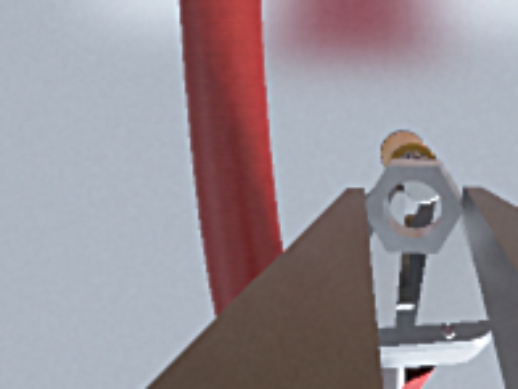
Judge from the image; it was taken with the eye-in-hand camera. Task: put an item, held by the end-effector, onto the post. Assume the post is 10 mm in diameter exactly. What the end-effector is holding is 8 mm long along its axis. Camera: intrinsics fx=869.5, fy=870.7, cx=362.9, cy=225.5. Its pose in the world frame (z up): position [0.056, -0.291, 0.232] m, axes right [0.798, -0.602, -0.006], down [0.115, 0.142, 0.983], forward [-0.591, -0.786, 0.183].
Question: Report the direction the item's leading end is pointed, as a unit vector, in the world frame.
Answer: [-0.49, -0.87, -0.03]

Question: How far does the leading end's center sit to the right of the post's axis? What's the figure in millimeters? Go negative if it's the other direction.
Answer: -6.3

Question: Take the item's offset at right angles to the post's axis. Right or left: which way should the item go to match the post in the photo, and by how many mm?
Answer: Right, 6.3 mm

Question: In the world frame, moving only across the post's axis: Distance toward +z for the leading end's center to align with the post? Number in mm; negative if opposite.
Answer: 3.7

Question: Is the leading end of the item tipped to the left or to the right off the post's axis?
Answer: right

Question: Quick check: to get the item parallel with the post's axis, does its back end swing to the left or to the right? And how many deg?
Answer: right, 9 deg

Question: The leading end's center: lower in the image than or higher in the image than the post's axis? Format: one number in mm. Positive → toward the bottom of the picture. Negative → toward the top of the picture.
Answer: -3.8

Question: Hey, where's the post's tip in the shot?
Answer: (423, 184)

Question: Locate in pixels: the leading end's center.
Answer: (415, 201)

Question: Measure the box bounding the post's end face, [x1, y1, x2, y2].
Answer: [404, 164, 443, 203]

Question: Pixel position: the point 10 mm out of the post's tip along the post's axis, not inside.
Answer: (427, 190)

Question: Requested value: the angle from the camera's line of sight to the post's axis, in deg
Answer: 10 deg

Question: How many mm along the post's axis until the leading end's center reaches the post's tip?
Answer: Unclear when looking along the axis: probably 33 to 55 mm. A look from the side would settle it.

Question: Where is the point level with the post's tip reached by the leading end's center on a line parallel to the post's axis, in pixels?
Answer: (398, 169)

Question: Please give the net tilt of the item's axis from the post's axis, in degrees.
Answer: 9 deg
